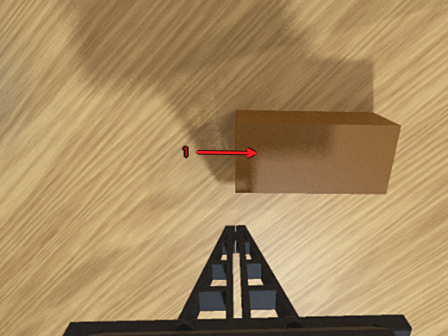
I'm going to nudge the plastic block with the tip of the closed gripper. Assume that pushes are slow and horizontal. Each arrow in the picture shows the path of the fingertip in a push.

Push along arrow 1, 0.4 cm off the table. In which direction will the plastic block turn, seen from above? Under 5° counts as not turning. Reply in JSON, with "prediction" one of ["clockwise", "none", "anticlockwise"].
{"prediction": "none"}
